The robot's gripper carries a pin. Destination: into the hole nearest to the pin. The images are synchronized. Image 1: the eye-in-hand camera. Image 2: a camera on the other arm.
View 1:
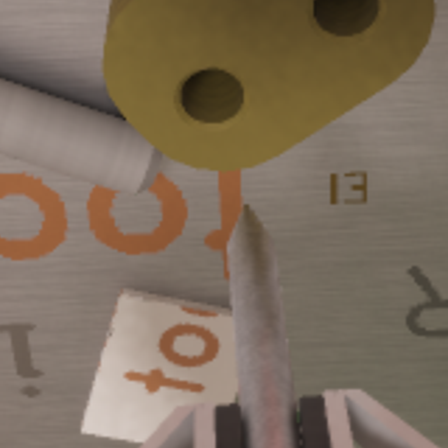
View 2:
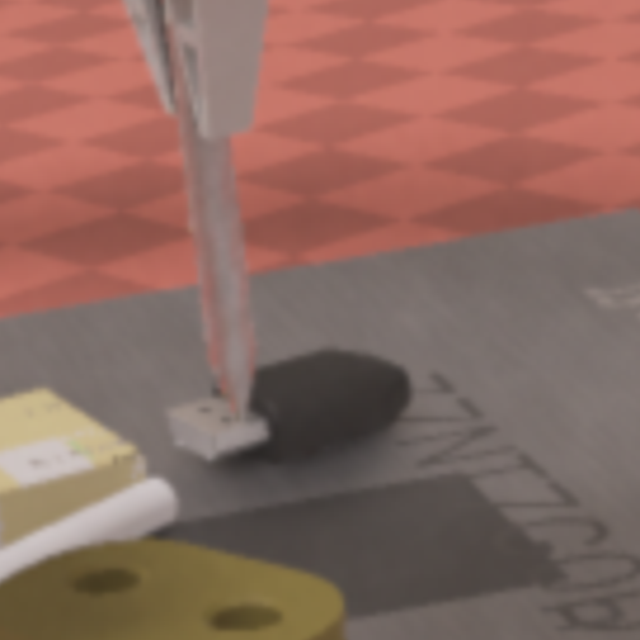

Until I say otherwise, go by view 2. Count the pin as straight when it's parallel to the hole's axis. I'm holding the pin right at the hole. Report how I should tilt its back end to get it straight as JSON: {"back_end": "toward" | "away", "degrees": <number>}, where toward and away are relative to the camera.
{"back_end": "toward", "degrees": 2}

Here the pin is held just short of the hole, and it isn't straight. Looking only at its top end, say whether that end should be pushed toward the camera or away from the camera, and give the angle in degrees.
Toward the camera, 2°

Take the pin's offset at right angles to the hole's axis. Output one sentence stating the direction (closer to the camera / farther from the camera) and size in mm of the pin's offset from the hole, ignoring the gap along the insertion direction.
The pin is 3.8 mm farther from the camera.

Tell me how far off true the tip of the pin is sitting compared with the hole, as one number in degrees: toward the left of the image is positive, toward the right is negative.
-2°

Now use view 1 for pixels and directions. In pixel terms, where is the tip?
(246,206)

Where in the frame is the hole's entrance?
(212,99)

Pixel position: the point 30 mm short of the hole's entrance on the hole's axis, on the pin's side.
(213,259)

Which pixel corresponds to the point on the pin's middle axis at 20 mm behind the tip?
(259,330)

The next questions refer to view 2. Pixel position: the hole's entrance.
(245,613)

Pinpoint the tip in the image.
(240,423)

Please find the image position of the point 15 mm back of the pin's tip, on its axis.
(222,277)

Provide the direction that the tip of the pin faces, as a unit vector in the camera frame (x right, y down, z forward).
[0.16, 0.93, 0.33]

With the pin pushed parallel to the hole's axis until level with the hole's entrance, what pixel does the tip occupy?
(256,597)

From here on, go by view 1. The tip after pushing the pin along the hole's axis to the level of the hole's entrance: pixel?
(242,114)

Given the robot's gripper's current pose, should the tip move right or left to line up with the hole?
left

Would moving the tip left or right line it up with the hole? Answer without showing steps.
left
